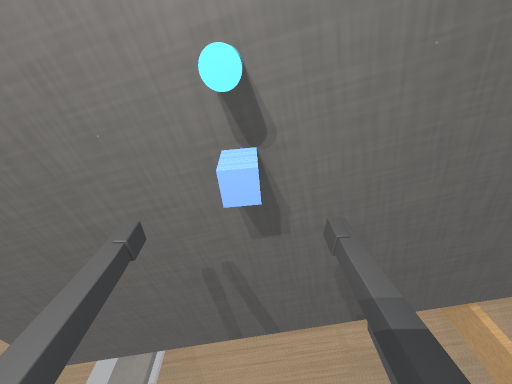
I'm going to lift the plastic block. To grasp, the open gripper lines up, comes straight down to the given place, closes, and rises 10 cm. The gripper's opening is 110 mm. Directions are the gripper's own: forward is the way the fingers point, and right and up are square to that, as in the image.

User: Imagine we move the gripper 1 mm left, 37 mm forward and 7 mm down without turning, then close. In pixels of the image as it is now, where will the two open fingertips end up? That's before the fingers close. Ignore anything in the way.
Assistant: [165, 204] and [308, 201]

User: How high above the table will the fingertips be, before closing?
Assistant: 19 mm

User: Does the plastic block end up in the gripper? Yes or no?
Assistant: No

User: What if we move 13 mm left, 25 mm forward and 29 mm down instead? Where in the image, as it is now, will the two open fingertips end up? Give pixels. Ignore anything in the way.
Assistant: [150, 236] and [293, 232]

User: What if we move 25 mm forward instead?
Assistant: [158, 205] and [314, 202]

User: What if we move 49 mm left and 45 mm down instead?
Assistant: [91, 279] and [246, 275]

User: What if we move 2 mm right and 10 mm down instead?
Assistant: [151, 241] and [325, 237]

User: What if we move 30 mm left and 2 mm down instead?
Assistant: [94, 233] and [275, 229]

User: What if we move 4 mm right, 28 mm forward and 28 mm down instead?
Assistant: [172, 232] and [313, 229]

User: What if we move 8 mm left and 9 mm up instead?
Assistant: [126, 218] and [314, 214]

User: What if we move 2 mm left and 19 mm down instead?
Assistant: [148, 252] and [316, 247]
